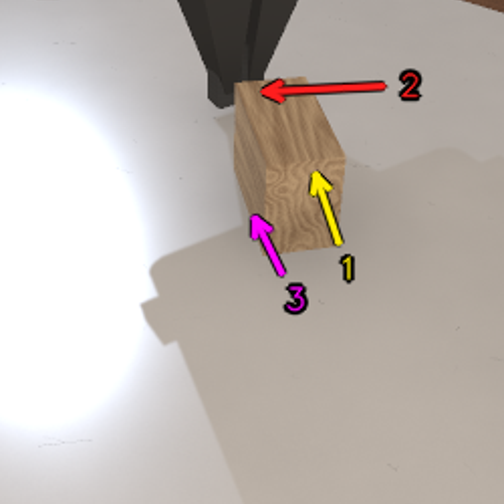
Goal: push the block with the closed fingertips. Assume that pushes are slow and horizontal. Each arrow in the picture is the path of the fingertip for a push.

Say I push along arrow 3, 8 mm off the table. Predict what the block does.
It slides, and turns clockwise by about 5° (seen from above).
